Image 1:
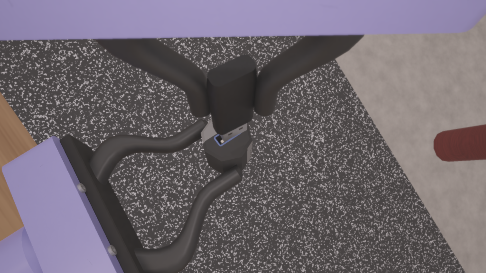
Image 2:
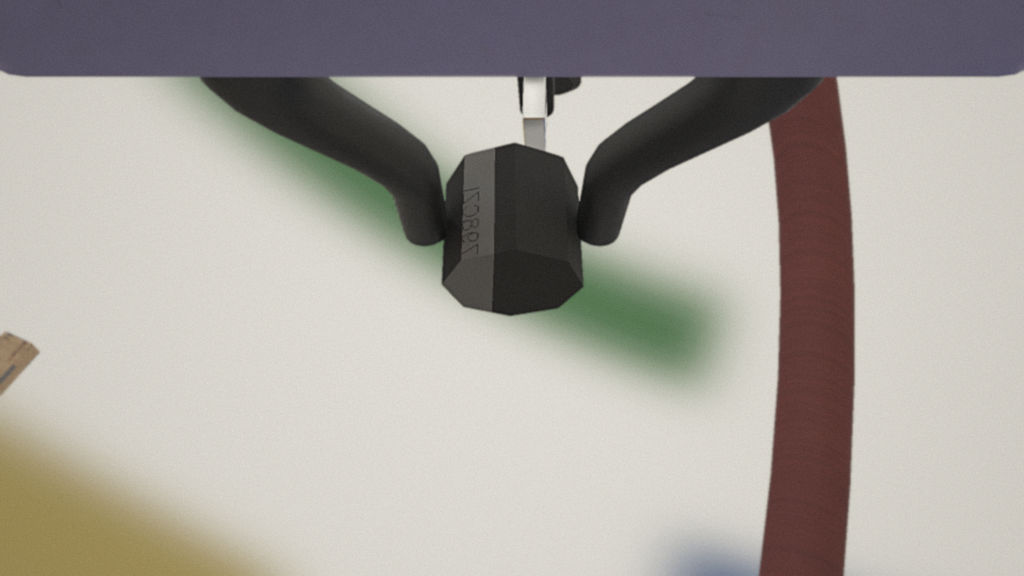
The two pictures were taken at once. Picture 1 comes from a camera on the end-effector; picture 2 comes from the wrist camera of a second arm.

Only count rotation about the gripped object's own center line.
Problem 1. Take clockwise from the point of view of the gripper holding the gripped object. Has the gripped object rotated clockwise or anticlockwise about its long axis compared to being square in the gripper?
Anticlockwise
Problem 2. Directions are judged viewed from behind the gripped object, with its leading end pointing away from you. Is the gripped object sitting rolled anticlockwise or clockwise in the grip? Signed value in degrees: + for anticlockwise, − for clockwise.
27.6
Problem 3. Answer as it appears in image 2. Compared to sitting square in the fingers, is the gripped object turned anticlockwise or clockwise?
Clockwise
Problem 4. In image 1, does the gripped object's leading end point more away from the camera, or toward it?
Away
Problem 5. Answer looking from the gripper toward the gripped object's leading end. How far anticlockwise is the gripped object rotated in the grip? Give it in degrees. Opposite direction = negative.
27.6
